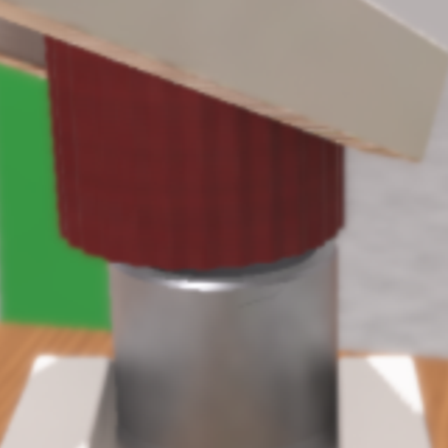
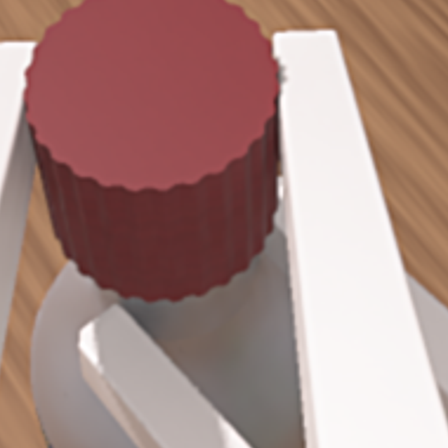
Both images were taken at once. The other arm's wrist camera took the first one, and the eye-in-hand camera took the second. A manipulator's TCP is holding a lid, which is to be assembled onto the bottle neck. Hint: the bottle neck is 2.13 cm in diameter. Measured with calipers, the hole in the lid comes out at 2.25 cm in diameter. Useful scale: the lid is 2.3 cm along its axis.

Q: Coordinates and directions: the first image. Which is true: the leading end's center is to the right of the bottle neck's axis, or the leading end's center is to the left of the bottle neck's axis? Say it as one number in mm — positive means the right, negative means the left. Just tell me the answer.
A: -1.8
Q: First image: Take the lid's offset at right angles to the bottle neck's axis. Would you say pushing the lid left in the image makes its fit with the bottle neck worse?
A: Yes
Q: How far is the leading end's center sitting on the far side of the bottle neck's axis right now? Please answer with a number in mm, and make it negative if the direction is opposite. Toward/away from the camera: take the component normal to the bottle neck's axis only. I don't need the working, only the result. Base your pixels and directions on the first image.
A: -1.8
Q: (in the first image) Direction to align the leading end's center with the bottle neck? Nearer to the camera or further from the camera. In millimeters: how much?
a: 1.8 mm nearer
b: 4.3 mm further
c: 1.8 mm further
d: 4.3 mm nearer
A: c
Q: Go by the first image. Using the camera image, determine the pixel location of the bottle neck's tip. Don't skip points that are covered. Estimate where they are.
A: x=223, y=246
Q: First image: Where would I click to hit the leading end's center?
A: x=203, y=222
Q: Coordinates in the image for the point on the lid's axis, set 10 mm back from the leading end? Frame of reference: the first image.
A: x=198, y=114
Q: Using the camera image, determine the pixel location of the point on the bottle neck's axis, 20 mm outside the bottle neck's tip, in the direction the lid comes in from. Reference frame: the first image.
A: x=217, y=29
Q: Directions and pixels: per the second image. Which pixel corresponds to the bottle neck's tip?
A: x=166, y=193
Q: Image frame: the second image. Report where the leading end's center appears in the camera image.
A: x=164, y=199
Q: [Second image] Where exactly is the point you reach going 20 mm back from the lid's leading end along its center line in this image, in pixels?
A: x=153, y=98
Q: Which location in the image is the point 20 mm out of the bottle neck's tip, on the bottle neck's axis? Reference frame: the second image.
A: x=156, y=93
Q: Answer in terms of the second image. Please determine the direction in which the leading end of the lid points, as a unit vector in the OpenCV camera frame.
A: [0.01, 0.61, 0.79]
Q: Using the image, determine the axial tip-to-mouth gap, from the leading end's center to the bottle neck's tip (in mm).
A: 2.9 mm
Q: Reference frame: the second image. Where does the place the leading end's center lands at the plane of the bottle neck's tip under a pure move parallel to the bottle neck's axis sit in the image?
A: x=166, y=212
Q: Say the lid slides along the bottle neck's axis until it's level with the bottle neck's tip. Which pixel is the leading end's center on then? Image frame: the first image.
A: x=204, y=252
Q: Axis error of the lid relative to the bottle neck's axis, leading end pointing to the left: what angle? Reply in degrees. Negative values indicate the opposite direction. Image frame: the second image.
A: 0
